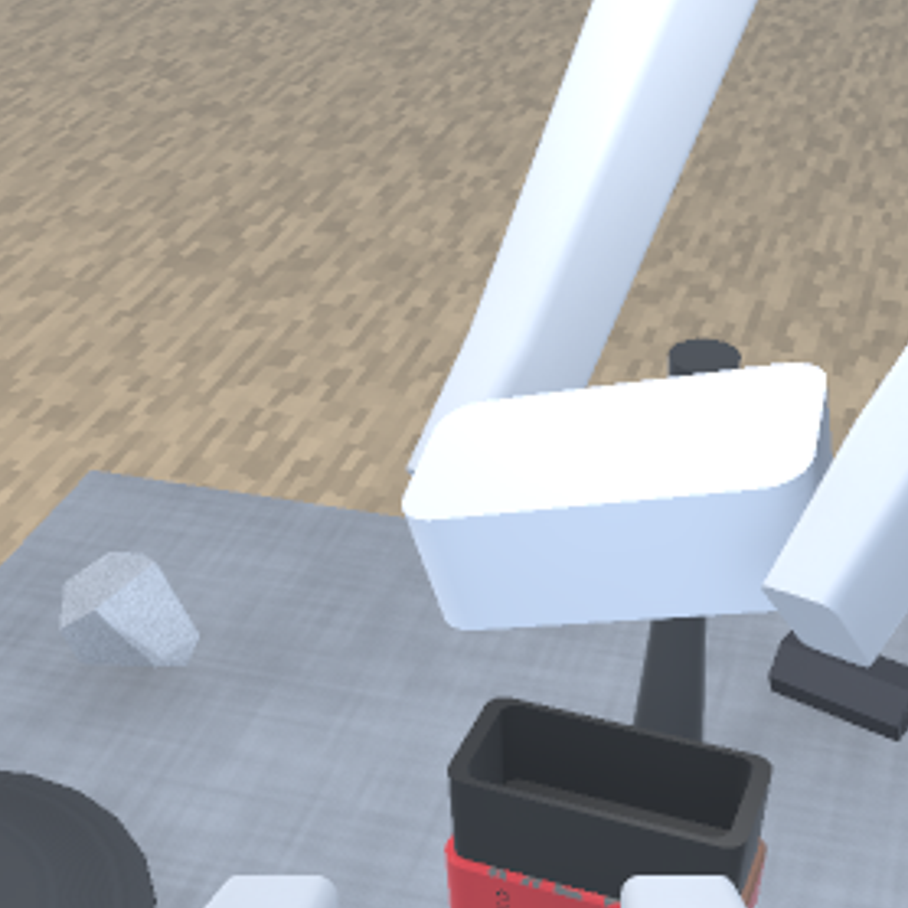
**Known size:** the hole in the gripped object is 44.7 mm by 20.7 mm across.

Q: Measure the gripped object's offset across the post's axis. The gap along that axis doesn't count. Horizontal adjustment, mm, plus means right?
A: -2 mm
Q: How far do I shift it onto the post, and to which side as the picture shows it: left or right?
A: 2 mm to the left
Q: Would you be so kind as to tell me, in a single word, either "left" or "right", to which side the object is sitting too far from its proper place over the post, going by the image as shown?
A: right
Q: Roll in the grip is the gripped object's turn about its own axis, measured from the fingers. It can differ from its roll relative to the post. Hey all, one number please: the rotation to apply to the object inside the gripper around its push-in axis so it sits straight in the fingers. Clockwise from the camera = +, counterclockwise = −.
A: 30°
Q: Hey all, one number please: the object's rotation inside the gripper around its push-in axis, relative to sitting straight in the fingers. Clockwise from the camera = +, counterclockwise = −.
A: -30°
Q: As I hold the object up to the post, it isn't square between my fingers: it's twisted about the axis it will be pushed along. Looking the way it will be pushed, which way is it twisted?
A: Counterclockwise
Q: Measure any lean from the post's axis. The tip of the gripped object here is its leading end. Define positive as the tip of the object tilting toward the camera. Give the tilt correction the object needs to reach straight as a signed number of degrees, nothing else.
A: 3
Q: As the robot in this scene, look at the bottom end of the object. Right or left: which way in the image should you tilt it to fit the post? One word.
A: left
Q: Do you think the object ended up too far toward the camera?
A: No
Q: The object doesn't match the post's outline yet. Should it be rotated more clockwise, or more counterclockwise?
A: It should be rotated more clockwise.
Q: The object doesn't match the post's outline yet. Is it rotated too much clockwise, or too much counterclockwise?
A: It's rotated too much counterclockwise.
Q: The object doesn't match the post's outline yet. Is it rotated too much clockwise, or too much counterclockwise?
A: It's rotated too much counterclockwise.
